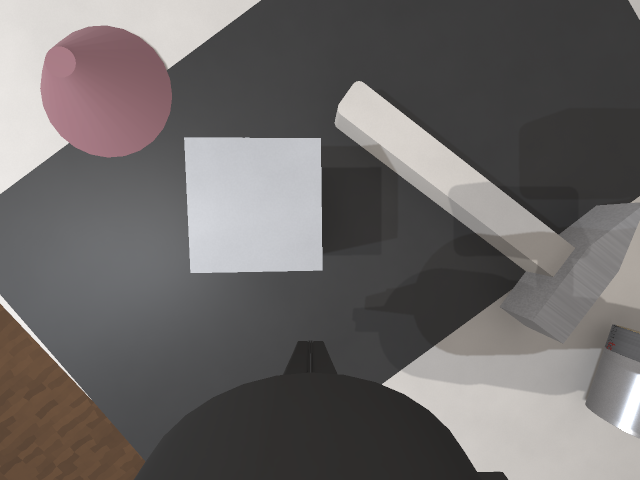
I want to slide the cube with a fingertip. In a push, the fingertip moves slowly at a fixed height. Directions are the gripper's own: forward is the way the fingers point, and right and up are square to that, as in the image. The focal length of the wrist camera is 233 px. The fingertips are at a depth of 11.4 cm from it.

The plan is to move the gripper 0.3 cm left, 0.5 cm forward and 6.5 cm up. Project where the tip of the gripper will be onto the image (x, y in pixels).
(305, 214)

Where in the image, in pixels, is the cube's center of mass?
(267, 210)

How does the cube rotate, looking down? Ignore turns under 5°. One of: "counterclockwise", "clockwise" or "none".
counterclockwise
